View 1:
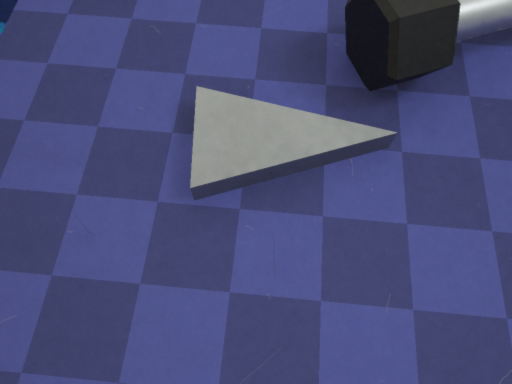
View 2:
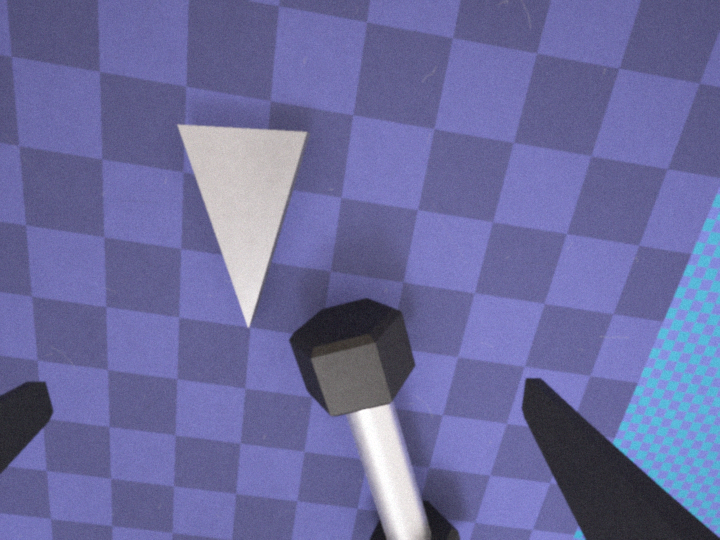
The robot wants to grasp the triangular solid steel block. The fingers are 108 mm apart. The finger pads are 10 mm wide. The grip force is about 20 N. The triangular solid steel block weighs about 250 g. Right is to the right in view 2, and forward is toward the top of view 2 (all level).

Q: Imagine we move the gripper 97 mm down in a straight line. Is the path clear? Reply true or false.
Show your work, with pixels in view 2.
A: Path of the gripper's tip: (287, 395) to (322, 269)
Height above the table: 112 mm to 15 mm
Nothing is in the way.
Answer: true
